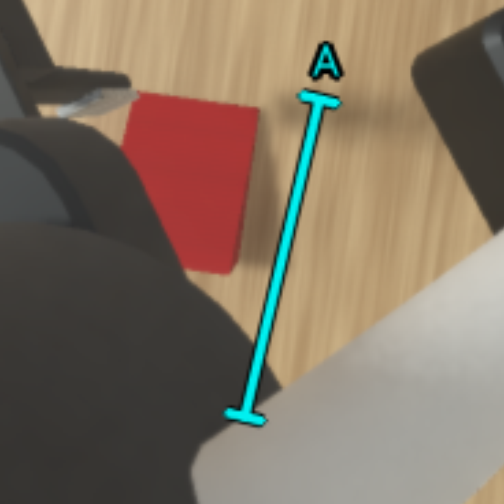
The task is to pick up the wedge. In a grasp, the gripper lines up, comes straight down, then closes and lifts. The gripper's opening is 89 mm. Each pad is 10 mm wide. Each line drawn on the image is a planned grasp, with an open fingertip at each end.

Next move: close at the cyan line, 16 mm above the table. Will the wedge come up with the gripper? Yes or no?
No
